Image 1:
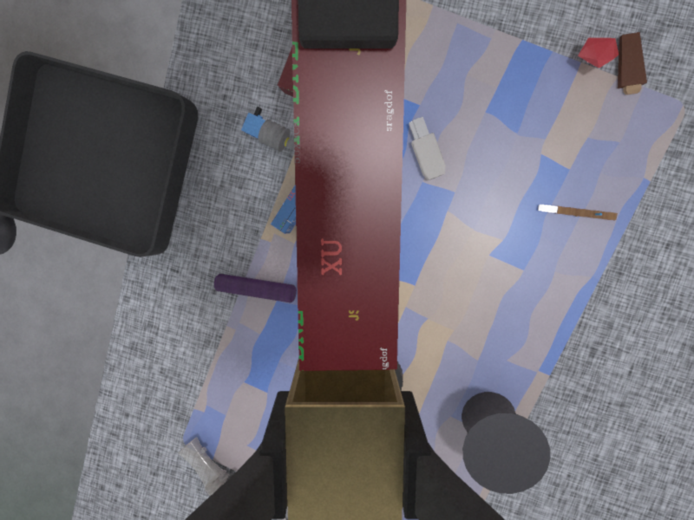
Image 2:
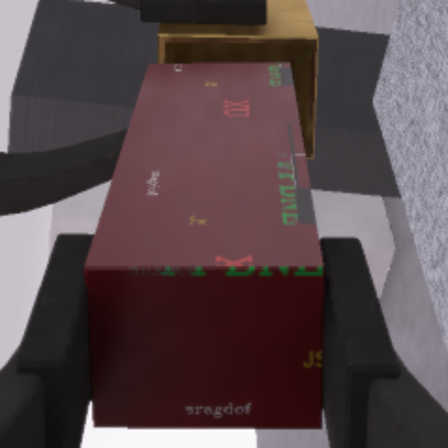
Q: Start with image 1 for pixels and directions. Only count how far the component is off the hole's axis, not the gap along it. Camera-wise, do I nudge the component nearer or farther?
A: farther
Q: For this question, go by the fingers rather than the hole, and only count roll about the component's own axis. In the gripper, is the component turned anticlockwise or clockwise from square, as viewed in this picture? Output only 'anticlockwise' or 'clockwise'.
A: anticlockwise
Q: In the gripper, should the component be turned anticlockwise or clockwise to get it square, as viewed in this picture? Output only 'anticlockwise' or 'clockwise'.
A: clockwise
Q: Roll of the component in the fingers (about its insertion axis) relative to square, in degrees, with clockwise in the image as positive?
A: -2°
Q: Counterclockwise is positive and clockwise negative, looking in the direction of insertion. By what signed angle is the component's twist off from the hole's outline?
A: +2°
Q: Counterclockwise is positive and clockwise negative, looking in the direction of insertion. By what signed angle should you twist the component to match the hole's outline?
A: -2°
